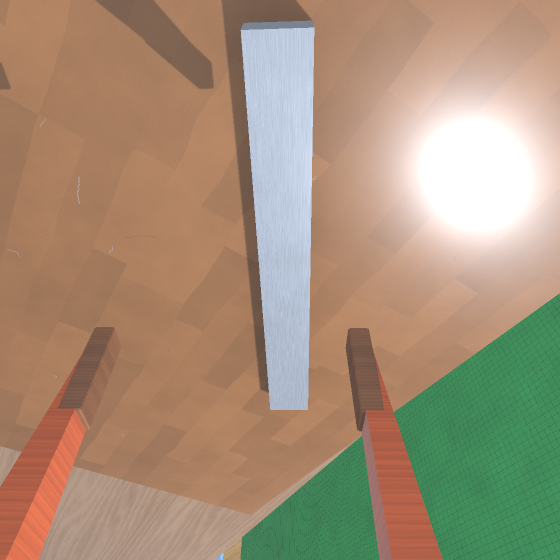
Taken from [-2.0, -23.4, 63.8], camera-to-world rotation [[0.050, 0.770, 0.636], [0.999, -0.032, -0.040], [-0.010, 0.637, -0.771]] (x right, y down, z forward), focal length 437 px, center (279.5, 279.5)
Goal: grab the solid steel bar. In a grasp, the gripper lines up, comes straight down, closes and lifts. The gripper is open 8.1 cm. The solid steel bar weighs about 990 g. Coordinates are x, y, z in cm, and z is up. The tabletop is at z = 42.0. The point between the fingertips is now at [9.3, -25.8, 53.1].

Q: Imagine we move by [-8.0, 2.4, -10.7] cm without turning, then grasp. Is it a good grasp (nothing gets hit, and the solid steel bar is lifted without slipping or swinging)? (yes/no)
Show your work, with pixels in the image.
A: Open fingertips: [195, 21] and [386, 20]
Their height above the table: 0.4 cm
Way in: clear.
The fingers overlap it by 1.2 cm from their tips.
Width at the pads: 2.9 cm
Once gripped, the pads press on it head-on.
Weight: about 990 g
Center of mass: [285, 272], 13.3 cm horizontally from the middle of where it's gripped
That's more twist than the pads can resist.
Answer: no
